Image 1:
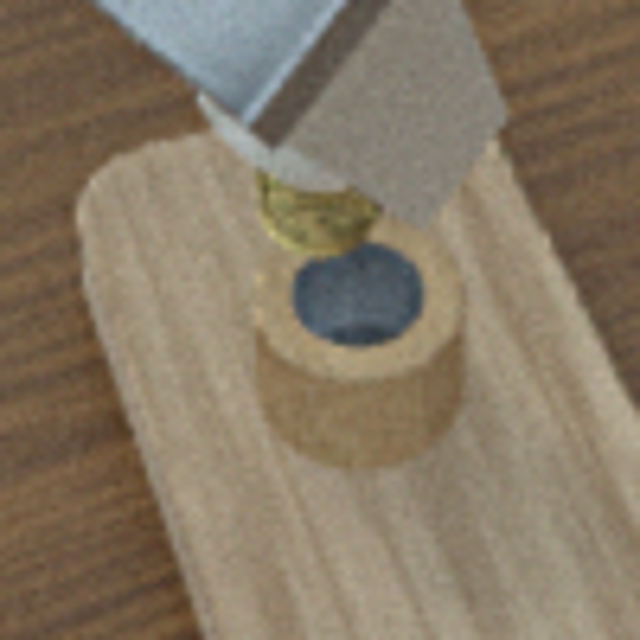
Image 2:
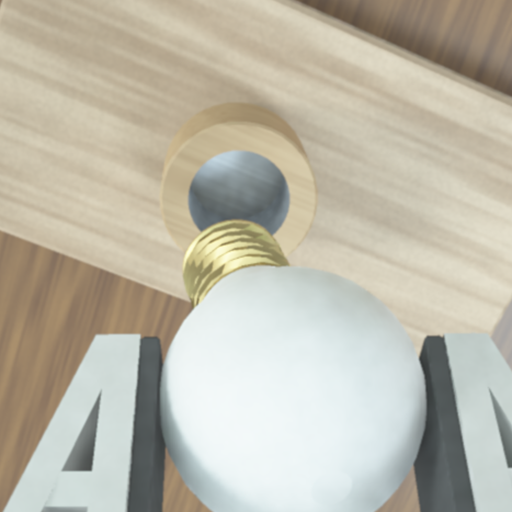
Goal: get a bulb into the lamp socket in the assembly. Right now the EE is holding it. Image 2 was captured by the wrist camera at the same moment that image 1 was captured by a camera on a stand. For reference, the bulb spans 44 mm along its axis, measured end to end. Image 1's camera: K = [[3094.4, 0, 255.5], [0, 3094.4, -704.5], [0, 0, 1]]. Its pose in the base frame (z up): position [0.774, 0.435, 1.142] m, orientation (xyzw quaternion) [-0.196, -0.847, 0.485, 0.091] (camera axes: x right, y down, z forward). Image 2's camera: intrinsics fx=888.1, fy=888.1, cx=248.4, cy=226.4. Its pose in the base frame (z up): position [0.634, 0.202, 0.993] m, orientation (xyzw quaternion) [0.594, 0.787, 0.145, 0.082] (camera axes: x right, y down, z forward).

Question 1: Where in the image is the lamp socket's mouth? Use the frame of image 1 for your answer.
(358, 293)
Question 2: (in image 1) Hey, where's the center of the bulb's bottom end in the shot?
(319, 204)
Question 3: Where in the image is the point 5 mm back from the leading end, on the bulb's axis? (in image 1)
(319, 179)
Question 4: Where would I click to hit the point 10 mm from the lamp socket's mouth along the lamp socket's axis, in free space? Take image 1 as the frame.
(356, 231)
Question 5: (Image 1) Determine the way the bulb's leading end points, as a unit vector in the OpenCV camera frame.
[0.00, 0.73, 0.68]
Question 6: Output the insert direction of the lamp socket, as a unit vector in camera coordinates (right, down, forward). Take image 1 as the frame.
[0.04, 0.86, 0.51]
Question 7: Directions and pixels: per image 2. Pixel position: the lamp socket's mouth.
(239, 200)
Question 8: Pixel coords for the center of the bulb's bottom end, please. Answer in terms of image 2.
(231, 263)
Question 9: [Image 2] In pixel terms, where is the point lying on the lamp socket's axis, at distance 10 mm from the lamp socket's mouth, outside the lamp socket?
(241, 221)
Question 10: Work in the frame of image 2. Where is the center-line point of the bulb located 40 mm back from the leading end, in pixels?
(317, 457)
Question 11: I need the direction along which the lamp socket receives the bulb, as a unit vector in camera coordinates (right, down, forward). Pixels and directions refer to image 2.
[-0.04, -0.33, 0.94]
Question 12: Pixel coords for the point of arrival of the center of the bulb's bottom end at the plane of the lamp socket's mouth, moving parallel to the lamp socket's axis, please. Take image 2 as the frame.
(228, 225)
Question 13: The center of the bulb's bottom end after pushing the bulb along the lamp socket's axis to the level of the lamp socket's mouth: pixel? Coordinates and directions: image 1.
(322, 304)
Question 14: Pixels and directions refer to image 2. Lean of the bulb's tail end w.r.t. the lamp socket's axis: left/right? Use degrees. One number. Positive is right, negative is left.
10
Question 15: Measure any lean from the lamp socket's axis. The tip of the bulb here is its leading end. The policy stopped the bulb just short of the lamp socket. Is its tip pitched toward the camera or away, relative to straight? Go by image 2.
Its tip is pitched toward the camera.
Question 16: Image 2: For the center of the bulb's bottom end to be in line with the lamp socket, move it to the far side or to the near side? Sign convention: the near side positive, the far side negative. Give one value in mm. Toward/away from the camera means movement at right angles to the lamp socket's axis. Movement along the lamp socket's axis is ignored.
3.8
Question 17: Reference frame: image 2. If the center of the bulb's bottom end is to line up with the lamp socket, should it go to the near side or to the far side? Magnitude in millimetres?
Near side, 3.8 mm
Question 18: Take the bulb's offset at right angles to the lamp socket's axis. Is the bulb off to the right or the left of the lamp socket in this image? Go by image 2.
The left
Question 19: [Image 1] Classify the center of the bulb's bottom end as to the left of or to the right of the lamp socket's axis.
Left
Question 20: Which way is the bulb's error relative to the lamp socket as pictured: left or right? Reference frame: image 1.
Left
